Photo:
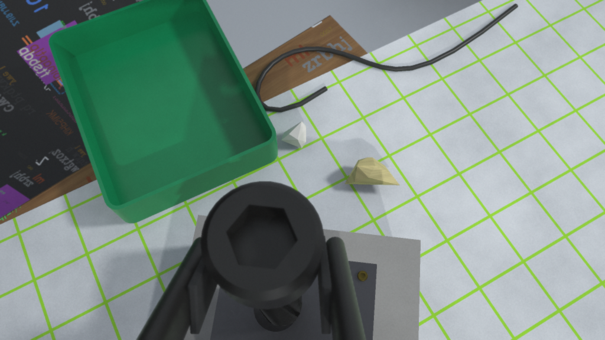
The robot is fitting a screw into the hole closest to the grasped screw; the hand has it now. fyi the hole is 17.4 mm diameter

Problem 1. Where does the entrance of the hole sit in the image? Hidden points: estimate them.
[276, 308]

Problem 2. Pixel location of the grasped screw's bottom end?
[281, 305]

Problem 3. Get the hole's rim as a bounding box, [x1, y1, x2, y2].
[253, 285, 298, 331]

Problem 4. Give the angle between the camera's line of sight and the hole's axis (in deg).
8.1°

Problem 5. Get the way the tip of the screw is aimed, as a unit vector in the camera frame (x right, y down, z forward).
[0.00, 0.39, 0.92]

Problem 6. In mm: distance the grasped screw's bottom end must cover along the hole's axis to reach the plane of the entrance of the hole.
Can't tell exactly when looking along the axis: probably 0 to 18 mm. A look from the side would help.

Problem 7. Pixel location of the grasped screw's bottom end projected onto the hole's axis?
[275, 307]

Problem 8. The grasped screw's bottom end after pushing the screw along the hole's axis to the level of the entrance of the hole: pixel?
[281, 306]

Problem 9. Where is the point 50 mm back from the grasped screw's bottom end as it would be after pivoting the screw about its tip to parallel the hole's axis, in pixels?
[274, 280]
